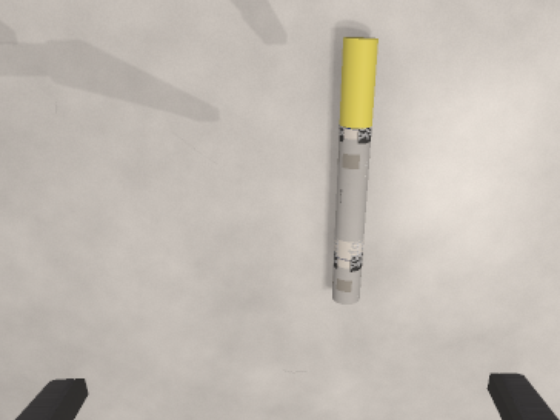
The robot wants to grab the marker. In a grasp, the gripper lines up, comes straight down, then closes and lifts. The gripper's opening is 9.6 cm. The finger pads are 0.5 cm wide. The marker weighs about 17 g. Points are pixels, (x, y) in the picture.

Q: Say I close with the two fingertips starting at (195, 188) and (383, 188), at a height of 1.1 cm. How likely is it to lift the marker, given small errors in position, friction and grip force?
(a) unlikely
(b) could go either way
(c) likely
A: b
